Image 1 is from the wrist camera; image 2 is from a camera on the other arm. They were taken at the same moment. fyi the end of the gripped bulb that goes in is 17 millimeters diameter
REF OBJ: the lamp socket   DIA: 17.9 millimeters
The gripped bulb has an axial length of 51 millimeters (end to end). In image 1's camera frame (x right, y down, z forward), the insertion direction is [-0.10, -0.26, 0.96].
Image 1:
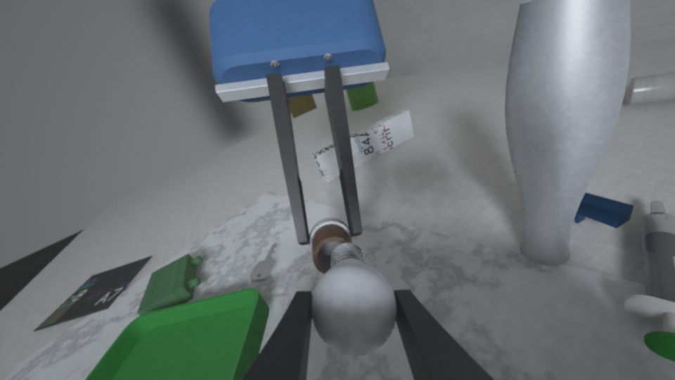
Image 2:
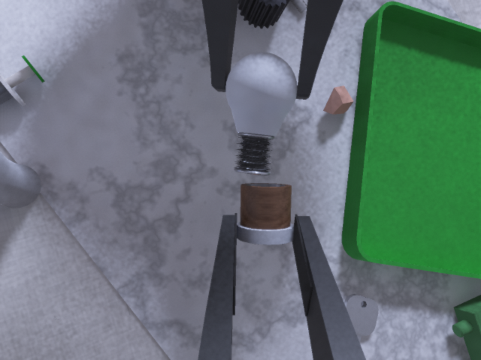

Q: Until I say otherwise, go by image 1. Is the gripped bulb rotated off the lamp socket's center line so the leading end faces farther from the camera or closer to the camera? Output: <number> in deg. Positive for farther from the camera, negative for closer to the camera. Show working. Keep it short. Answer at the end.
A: If it were straight, the gripped bulb would be seen about 31° from end-on
It's seen about 29° from end-on
Its tail end leans 31 - 29 = 2° closer to the camera, so its leading end points farther from the camera
Answer: 2
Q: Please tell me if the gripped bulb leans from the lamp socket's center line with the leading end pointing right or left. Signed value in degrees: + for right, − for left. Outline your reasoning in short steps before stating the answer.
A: Leading end at [347, 256]
50 mm back along its center line: [357, 336]
If it were straight, that would be at [371, 339]
The difference has a component of 13.8 px left
At about 3.2 px/mm, that's 13.8 / 3.2 = 4.3 mm
Its tail end leans asin(4.3 / 50) = 5° that way, so its leading end points right
Answer: 5
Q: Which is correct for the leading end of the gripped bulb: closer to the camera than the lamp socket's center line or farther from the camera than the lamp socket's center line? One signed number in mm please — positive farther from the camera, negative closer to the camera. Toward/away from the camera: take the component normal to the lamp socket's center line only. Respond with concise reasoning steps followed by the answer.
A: Image 1: leading end at [347, 256], lamp socket at [334, 256]
Image 2: leading end at [252, 172], lamp socket at [266, 185]
Let g be the gap along the axis, d the offset away from image 1's camera, and s the offset to the right in image 1
s ≈ 6.6 mm
In image 1 it looks 1.3 mm out along the axis: 0.51 g + 0.86 d - 0.04 s = 1.3
In image 2 it looks 5.2 mm out along the axis: 1.0 g + 0.08 d - 0.01 s = 5.2
Solving: g = 5.4 mm, d = -1.4 mm
Answer: -1.4
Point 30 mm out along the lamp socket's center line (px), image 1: [341, 294]
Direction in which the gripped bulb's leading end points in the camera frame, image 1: [0.00, -0.24, 0.97]
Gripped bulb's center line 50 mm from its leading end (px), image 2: [265, 57]
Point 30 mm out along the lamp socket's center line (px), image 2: [267, 117]
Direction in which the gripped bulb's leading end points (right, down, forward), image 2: [-0.11, 0.99, 0.11]
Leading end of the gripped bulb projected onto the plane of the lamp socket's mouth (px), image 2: [251, 185]
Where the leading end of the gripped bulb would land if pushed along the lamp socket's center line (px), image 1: [345, 251]
